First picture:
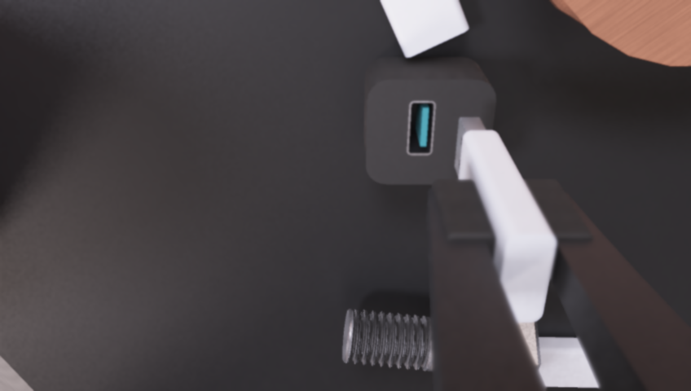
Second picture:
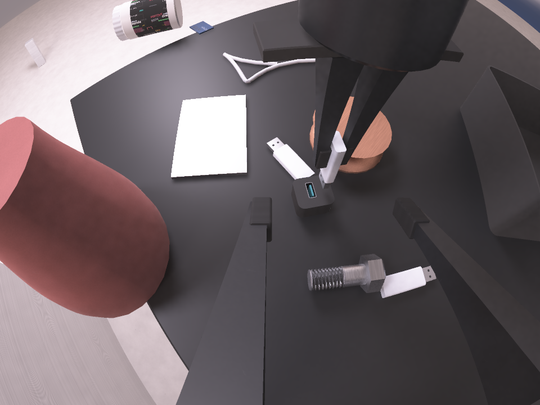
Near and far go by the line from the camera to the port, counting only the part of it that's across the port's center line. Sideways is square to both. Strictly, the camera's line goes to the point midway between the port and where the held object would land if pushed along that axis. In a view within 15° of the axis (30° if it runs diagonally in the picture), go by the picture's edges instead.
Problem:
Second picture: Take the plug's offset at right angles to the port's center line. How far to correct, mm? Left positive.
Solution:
7.5 mm
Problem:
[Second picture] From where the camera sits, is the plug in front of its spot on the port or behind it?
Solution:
behind
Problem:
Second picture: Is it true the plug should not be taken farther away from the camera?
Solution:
Yes
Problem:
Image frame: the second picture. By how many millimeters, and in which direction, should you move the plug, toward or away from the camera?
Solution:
5.1 mm toward the camera
